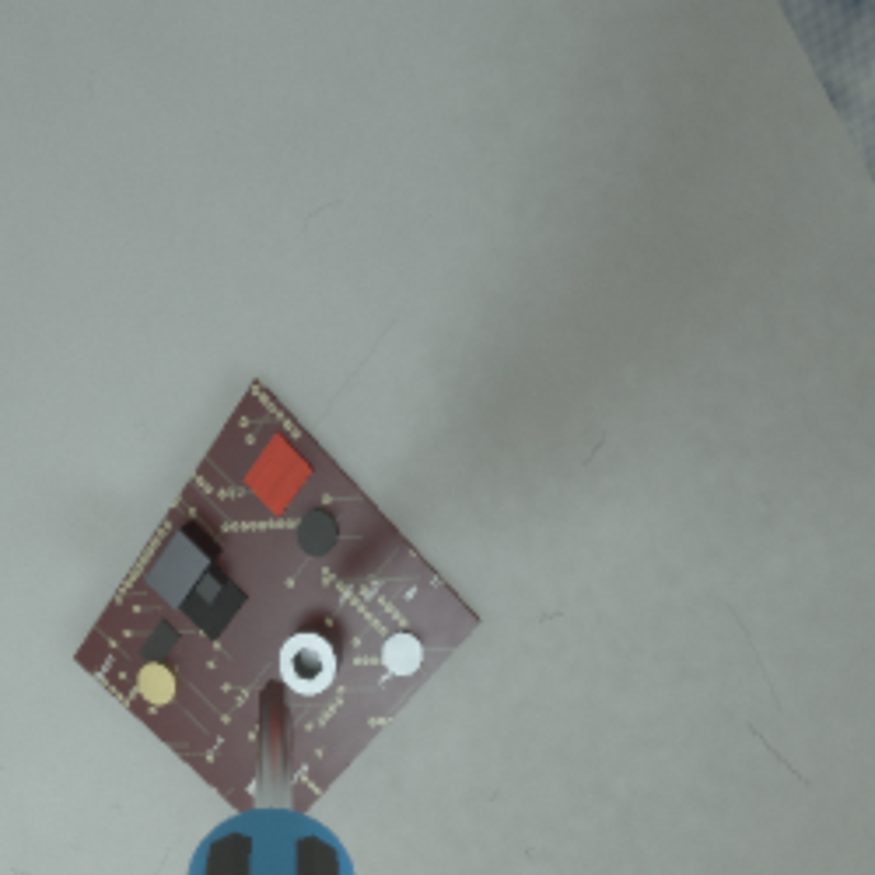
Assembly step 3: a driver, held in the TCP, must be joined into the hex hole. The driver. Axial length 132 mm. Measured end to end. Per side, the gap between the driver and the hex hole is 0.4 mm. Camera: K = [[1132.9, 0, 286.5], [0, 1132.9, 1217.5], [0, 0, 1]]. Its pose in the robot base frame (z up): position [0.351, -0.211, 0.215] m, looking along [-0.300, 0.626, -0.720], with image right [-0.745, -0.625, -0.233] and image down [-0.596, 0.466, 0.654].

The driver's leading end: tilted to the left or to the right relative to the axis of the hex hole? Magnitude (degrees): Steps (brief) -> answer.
Leading end at [275, 694]
50 mm back along its center line: [272, 832]
If it were straight, that would be at [179, 822]
The difference has a component of 90.0 px to the right
At about 7.72 px/mm, that's 90.0 / 7.72 = 11.7 mm
Its back end leans asin(11.7 / 50) = 14° that way, so its leading end points to the left
Final answer: 14° left

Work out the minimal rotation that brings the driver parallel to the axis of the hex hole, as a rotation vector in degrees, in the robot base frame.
[-8, 11, 0]

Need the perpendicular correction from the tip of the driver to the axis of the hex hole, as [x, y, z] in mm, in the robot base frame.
[-1.3, 2.1, 0.0]

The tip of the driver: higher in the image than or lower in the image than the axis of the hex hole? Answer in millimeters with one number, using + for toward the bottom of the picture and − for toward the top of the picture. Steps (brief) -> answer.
Leading end at [275, 694], hex hole at [307, 664]
Gap along the axis ≈ 24.3 mm
Pushed straight in, it lands at [309, 649]
Its miss has a component of 15.1 px toward the top of the picture
Scale that way ≈ 6.18 px/mm
Offset = 15.1 / 6.18 = 2.4 mm
Final answer: -2.4

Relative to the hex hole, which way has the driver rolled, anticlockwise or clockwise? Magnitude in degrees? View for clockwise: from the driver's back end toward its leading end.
Hard to tell from this view: somewhere between 18° clockwise and 12° anticlockwise. I'd look again from closer, or from another side.

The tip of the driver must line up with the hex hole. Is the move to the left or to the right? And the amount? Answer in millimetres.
0.3 mm left
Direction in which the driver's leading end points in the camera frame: [0.00, -0.68, 0.73]
